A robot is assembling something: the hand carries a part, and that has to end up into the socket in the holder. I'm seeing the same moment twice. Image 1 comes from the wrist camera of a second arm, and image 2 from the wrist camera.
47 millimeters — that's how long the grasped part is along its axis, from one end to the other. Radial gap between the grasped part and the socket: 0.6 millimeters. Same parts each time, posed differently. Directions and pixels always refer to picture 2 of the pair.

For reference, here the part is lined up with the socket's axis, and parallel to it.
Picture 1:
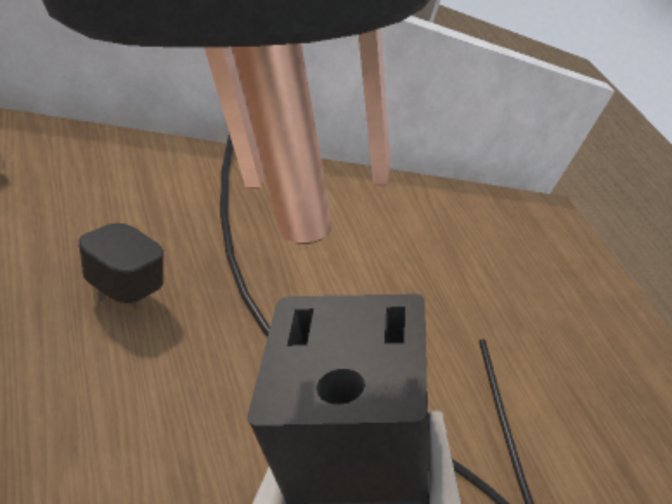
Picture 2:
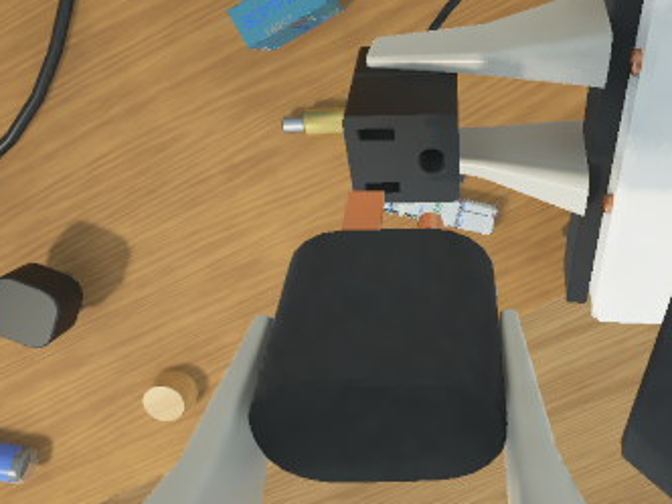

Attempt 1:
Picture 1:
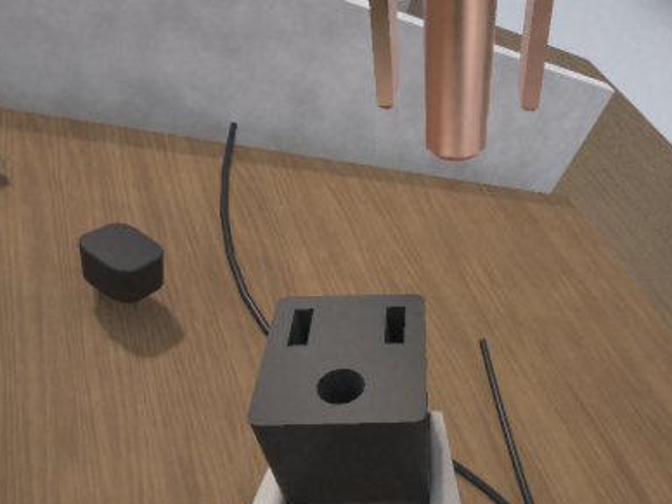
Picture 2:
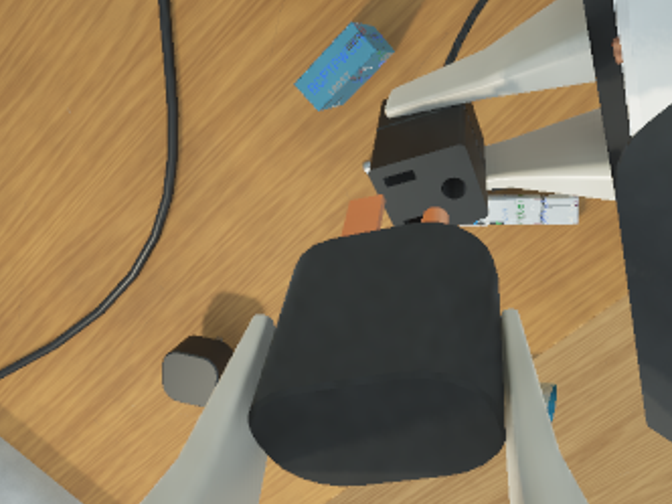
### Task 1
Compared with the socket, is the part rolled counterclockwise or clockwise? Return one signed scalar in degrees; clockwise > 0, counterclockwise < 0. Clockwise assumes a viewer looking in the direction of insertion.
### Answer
4

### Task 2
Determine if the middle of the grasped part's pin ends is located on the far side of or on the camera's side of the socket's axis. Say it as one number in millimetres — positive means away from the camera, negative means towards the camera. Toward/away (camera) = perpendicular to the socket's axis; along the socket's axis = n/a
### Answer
-12.8

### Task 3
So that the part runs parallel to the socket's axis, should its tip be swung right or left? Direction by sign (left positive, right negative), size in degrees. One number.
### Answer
1

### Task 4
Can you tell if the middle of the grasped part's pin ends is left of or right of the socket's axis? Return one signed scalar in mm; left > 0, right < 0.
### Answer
4.7
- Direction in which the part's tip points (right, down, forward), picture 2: [0.01, -0.71, 0.70]
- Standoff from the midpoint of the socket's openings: 28.0 mm

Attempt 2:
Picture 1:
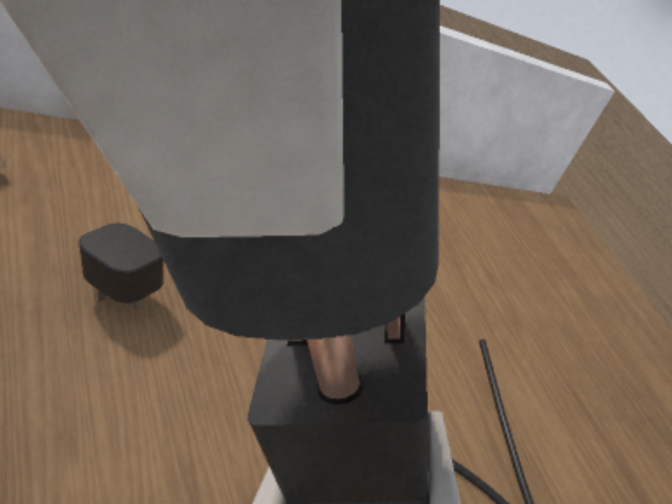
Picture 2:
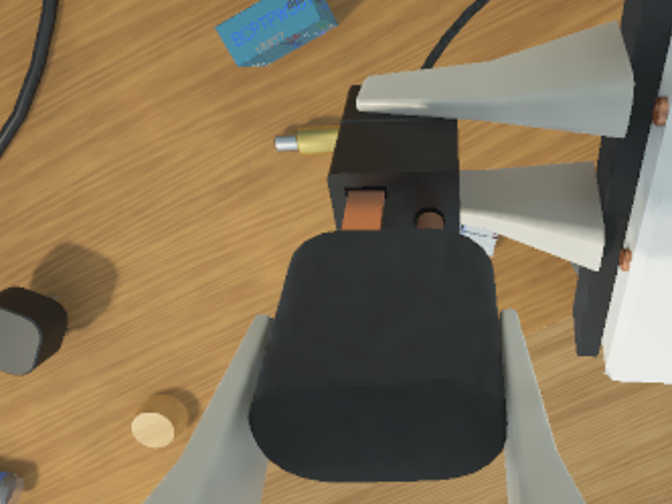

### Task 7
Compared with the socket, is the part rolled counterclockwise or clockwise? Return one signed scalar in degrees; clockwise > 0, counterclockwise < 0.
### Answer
0

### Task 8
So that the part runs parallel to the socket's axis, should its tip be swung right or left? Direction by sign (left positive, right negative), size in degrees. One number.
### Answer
0

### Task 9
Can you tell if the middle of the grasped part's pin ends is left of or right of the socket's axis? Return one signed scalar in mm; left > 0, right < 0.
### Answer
-0.2
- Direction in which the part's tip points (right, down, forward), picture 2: [-0.02, -0.71, 0.70]
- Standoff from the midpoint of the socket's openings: 0.2 mm
